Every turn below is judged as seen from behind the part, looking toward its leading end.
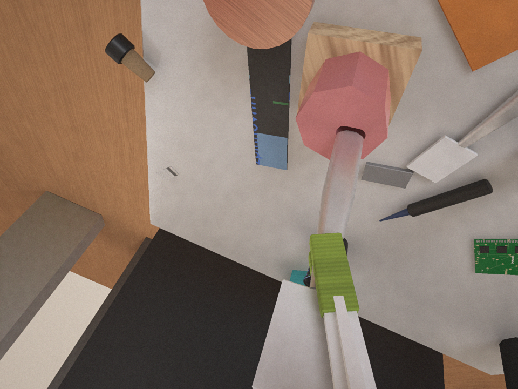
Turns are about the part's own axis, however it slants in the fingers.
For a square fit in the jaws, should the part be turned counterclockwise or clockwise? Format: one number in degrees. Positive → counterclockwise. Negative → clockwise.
6
